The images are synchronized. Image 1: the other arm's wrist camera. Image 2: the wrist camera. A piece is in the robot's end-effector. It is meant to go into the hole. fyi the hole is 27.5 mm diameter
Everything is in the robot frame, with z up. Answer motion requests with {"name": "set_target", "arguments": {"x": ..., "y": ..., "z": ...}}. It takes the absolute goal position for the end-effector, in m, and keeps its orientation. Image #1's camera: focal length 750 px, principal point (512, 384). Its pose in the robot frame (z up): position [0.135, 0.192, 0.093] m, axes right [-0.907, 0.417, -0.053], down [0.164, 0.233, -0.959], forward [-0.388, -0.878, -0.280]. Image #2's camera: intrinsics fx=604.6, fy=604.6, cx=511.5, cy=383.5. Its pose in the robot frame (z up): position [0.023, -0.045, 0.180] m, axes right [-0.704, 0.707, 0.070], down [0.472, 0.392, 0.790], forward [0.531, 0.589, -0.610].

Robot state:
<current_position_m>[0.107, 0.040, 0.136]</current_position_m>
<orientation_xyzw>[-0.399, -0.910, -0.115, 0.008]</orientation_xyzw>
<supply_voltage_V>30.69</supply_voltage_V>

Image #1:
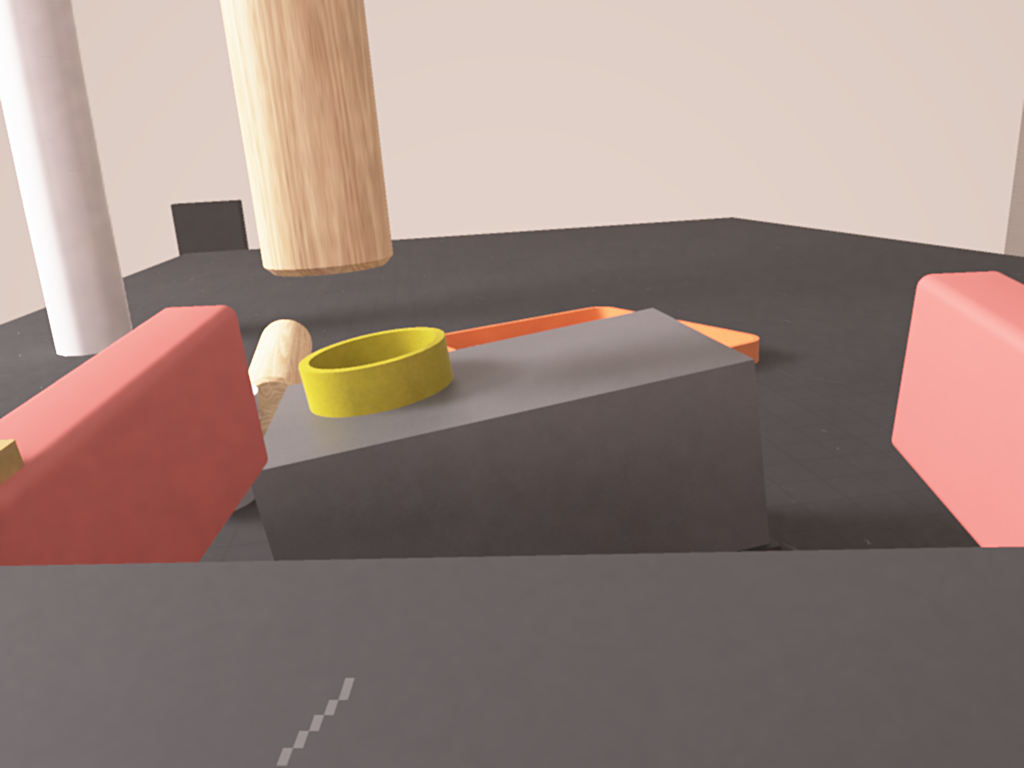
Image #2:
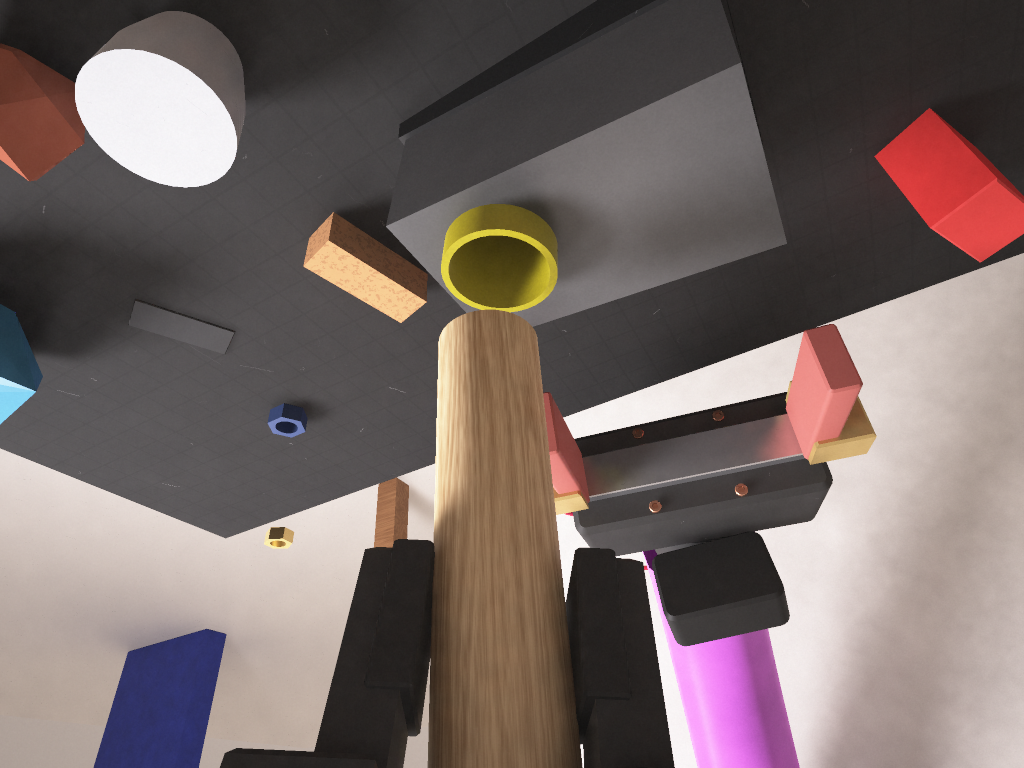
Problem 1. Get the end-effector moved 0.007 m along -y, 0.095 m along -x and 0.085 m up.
{"name": "set_target", "arguments": {"x": 0.012, "y": 0.033, "z": 0.221}}
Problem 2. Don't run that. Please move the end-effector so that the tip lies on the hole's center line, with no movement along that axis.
{"name": "set_target", "arguments": {"x": 0.102, "y": 0.038, "z": 0.137}}
